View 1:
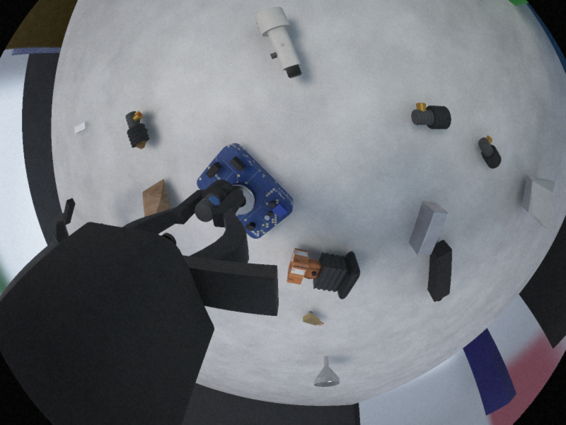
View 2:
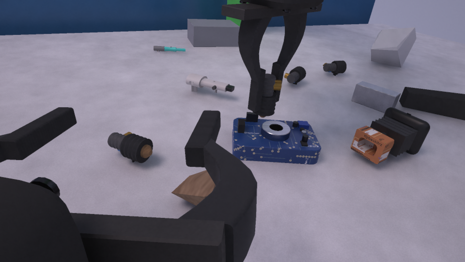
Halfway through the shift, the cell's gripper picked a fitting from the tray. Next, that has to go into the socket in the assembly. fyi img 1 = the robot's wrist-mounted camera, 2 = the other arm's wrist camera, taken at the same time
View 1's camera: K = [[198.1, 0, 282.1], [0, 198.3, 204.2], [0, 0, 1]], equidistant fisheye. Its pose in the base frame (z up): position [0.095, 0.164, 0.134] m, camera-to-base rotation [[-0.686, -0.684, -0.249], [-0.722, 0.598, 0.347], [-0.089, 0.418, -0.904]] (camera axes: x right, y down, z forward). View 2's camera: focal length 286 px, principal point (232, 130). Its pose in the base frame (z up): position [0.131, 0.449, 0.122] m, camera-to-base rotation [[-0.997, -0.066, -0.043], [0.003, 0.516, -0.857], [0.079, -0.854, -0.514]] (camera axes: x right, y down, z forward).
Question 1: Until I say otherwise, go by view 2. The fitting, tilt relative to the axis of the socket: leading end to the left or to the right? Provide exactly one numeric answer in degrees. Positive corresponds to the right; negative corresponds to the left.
0
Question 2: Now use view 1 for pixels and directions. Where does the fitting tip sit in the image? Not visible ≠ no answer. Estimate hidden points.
(225, 190)
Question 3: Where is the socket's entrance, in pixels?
(238, 200)
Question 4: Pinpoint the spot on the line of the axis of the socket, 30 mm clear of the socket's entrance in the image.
(225, 219)
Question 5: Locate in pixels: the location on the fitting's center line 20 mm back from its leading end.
(214, 201)
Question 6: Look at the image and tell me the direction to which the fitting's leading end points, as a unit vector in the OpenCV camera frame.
[0.09, -0.42, 0.90]
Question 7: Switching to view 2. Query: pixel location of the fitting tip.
(262, 116)
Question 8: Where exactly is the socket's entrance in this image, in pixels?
(276, 127)
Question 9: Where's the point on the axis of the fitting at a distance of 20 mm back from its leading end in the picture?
(265, 94)
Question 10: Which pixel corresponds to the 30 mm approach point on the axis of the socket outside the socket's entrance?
(282, 95)
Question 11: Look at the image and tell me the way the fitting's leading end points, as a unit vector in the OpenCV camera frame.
[-0.08, 0.85, 0.51]
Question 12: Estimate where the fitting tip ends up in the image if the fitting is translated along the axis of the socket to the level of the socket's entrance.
(261, 124)
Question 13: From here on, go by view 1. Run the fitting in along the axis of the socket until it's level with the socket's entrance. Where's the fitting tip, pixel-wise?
(228, 186)
